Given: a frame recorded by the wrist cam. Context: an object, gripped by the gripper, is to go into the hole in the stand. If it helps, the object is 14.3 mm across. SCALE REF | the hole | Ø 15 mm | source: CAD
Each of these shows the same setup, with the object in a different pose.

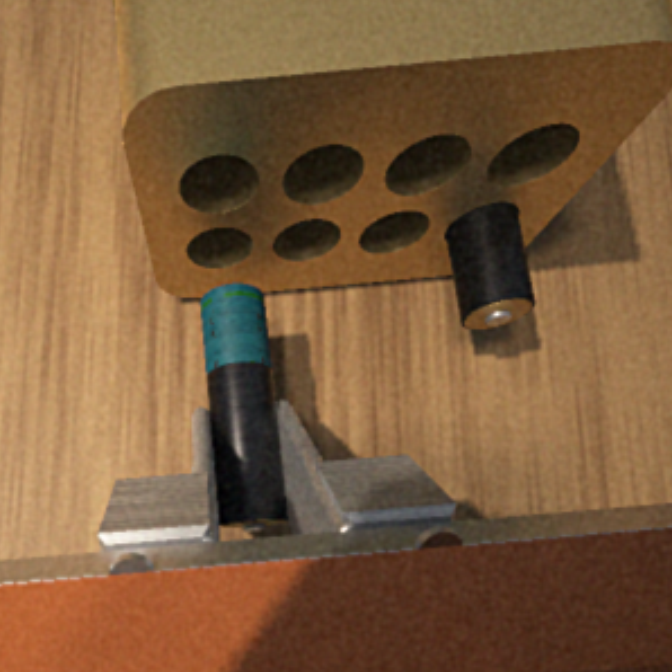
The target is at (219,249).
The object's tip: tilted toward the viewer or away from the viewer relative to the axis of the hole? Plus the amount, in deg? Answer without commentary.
0.0°
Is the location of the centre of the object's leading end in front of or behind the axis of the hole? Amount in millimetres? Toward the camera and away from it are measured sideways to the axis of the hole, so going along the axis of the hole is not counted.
Behind, 1.6 mm
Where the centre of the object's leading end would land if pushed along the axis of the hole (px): (227,252)

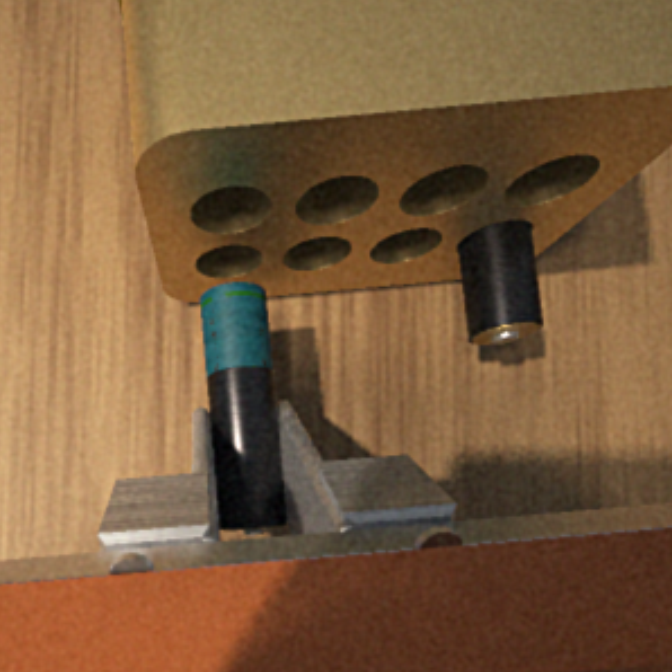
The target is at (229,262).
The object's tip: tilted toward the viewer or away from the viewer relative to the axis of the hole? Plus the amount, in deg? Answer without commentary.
0.0°
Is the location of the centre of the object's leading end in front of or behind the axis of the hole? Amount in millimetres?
In front, 1.9 mm
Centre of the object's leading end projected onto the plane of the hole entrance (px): (229,258)

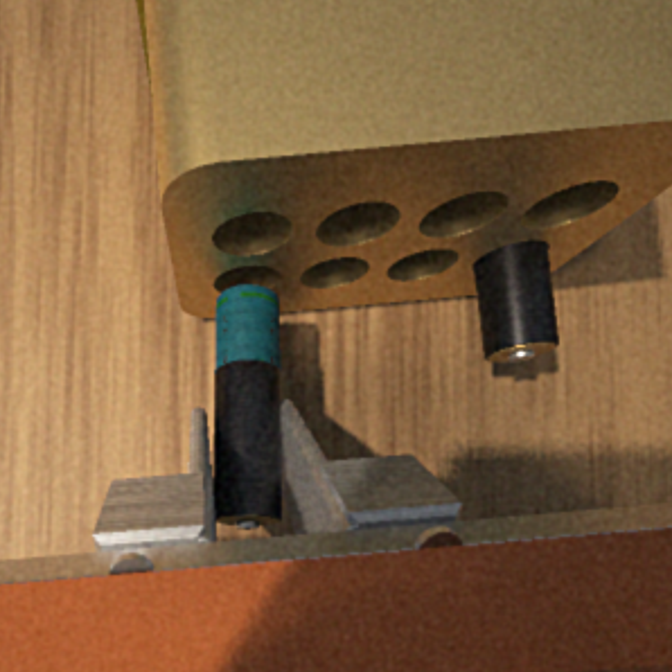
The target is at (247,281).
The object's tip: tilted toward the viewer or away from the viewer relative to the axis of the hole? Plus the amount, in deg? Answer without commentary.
Away, 10.4°
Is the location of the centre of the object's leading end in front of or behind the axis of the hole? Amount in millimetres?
Behind, 2.5 mm
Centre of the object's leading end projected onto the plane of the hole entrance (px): (246,286)

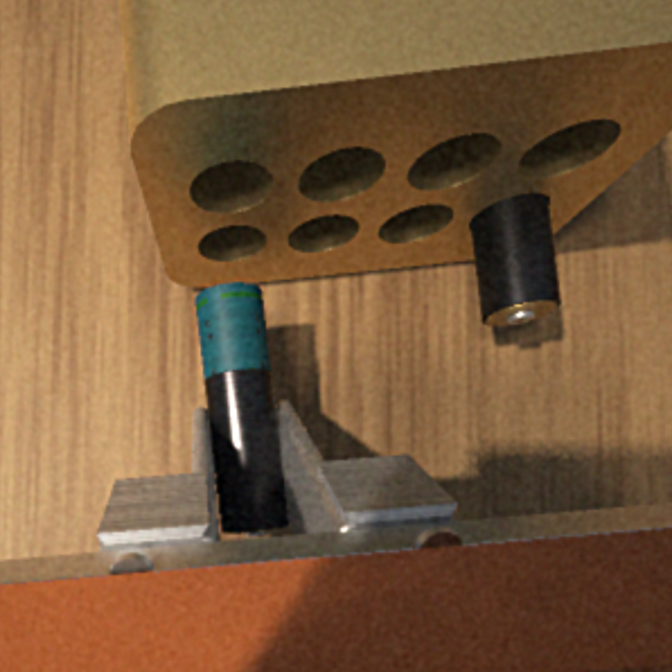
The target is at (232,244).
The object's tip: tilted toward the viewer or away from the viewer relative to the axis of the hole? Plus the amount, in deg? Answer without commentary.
Toward, 2.9°
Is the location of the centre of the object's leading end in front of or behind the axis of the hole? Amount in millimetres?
In front, 0.8 mm
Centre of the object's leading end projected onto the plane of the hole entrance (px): (223,243)

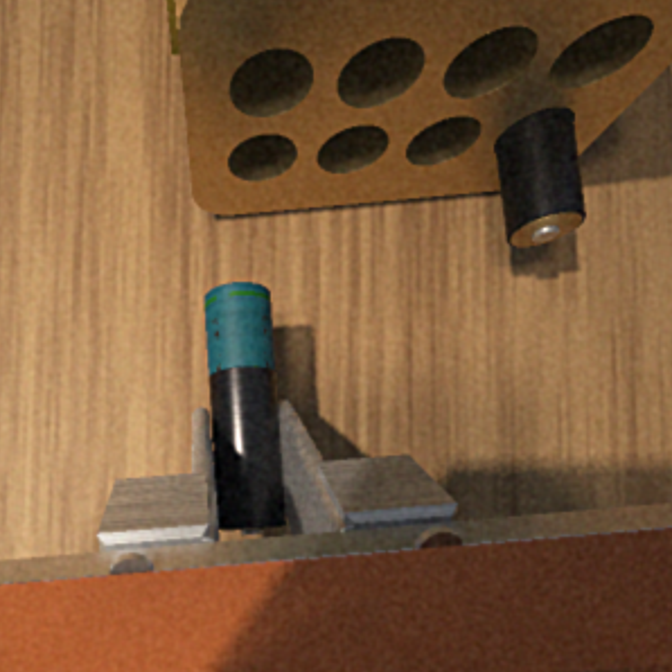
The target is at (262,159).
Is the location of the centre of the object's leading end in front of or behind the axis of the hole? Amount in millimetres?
Behind, 0.7 mm
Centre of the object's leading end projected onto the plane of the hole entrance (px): (225,167)

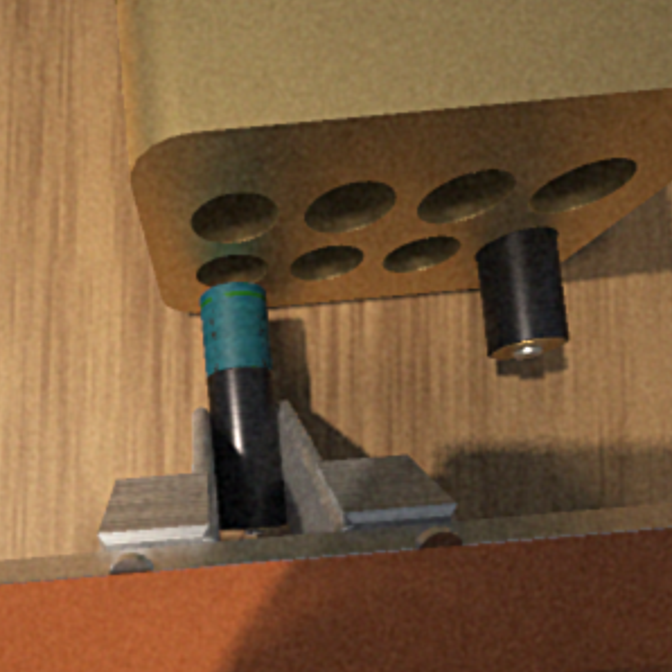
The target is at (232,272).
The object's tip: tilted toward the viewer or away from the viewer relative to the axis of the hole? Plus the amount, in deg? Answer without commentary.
0.0°
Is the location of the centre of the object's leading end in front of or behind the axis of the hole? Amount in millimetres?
Behind, 5.1 mm
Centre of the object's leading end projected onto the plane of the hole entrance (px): (231,283)

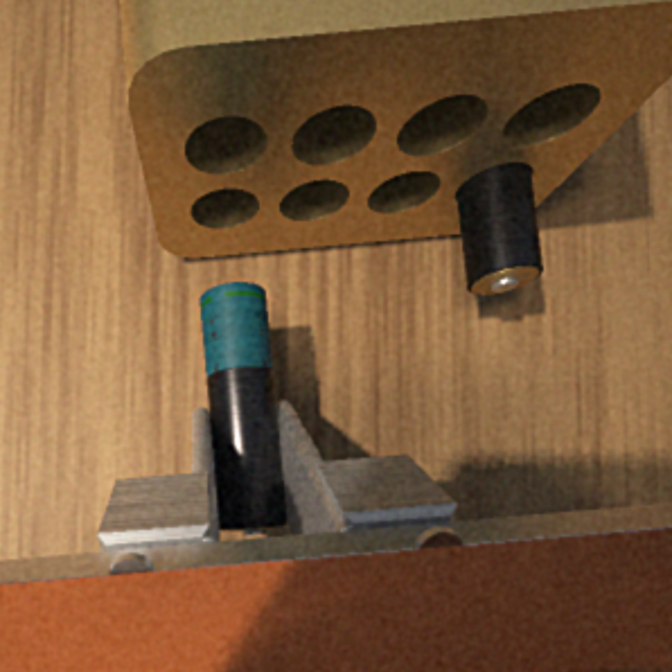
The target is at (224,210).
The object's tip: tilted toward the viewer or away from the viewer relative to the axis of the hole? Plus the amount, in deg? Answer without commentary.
0.0°
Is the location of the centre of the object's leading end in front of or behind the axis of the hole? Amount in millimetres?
0.0 mm
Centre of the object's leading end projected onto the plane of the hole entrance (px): (224,210)

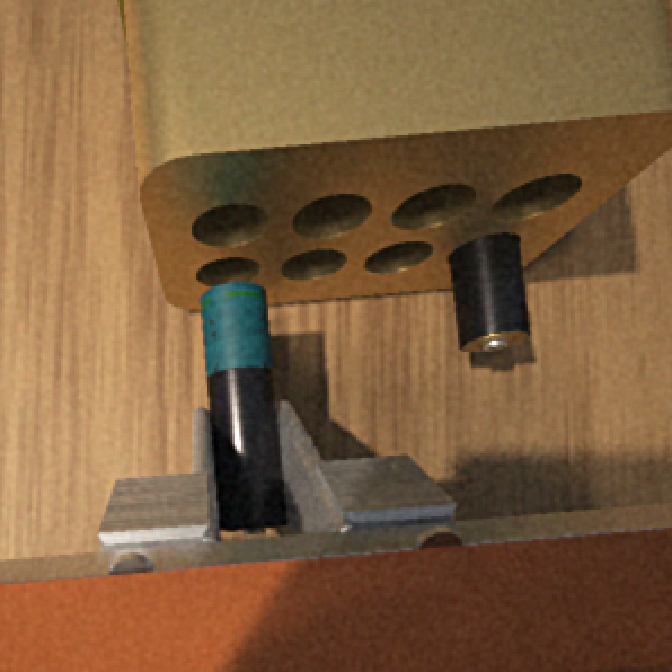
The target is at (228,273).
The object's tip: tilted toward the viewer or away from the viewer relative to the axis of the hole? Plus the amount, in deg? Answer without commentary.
Toward, 0.7°
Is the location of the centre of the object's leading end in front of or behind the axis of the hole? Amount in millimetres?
In front, 6.9 mm
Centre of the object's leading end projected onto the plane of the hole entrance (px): (229,258)
